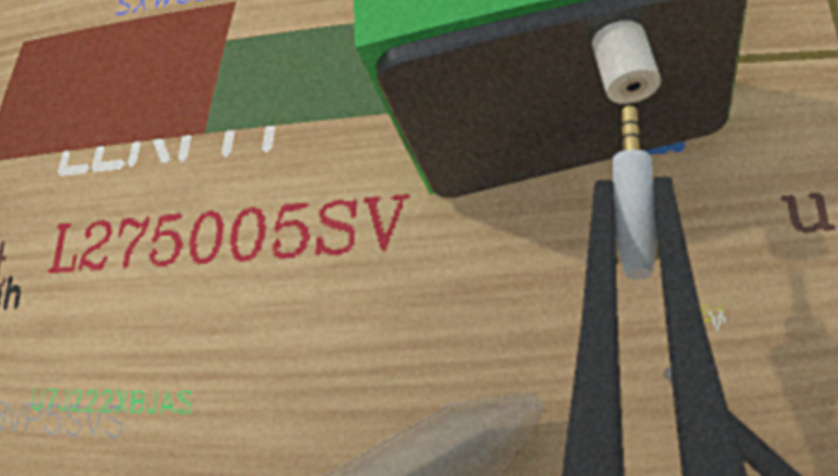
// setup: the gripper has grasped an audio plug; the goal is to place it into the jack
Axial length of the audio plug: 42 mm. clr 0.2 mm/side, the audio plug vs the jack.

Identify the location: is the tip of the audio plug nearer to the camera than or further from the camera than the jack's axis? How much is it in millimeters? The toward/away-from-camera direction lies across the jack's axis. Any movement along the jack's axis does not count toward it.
further, 0.7 mm

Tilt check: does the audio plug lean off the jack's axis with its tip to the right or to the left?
right

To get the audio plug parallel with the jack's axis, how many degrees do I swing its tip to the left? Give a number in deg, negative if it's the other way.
12

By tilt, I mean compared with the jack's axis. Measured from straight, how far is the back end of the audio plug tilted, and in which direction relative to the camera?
4°, toward the camera
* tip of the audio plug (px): (629, 109)
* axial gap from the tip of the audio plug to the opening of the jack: 5.2 mm
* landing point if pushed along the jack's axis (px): (623, 91)
